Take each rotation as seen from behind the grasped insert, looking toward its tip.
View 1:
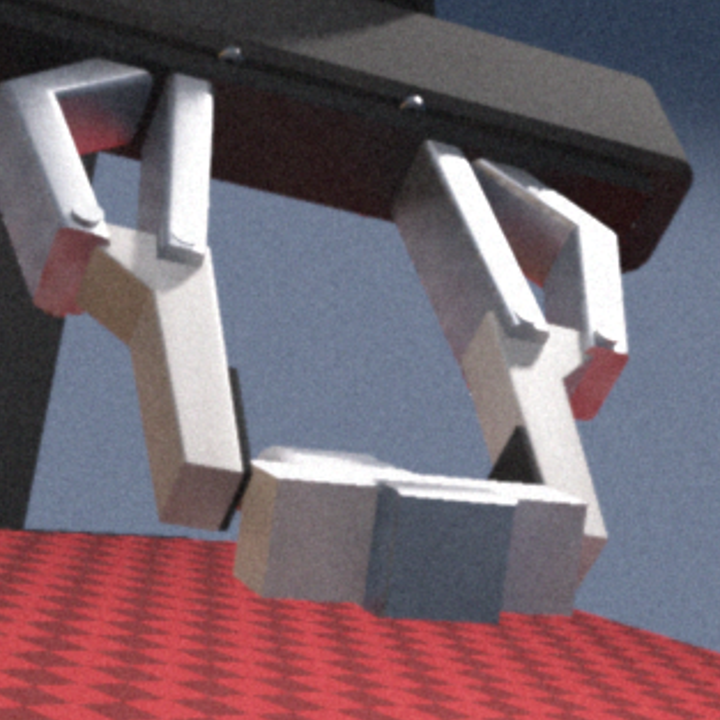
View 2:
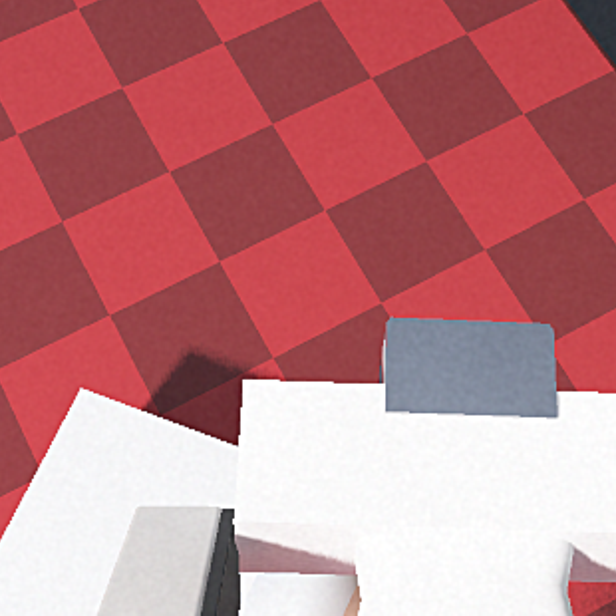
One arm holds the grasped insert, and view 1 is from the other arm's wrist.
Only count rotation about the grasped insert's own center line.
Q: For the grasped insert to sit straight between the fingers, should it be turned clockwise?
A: No
